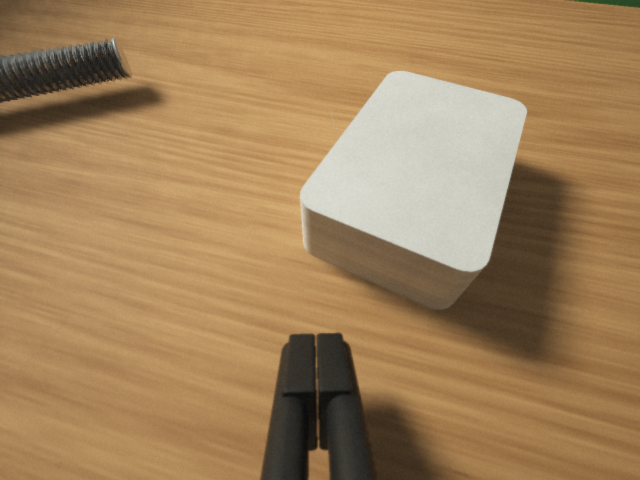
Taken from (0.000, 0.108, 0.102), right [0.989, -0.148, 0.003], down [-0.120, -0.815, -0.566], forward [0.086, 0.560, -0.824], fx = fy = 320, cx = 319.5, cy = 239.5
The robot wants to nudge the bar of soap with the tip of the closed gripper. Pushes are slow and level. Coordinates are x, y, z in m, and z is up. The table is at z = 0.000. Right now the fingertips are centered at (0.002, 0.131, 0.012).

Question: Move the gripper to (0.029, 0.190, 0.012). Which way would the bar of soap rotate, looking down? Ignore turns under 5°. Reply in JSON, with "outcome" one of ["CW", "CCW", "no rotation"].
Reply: {"outcome": "CW"}

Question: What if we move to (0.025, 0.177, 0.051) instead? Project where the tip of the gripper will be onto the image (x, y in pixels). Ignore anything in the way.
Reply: (378, 123)

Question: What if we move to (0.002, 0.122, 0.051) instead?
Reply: (322, 347)

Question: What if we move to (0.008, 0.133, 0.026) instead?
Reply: (339, 330)

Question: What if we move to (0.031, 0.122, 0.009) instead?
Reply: (424, 379)
